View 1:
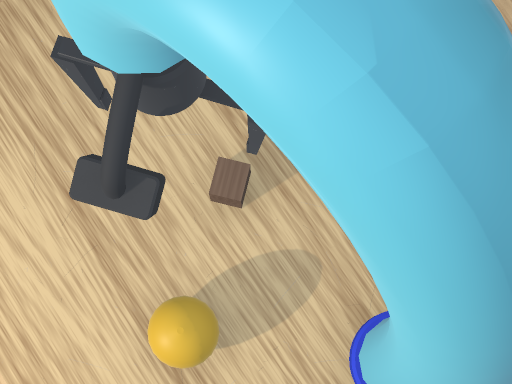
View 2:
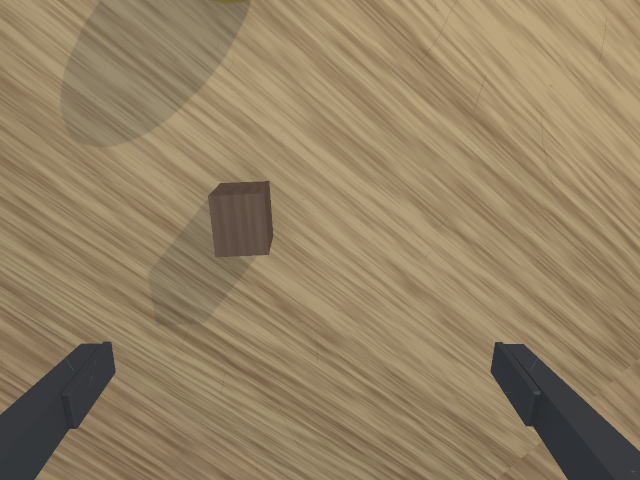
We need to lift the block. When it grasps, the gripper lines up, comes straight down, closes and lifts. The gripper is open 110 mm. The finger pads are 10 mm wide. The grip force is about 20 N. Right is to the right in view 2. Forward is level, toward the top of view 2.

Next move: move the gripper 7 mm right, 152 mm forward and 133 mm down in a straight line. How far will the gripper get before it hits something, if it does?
About 161 mm
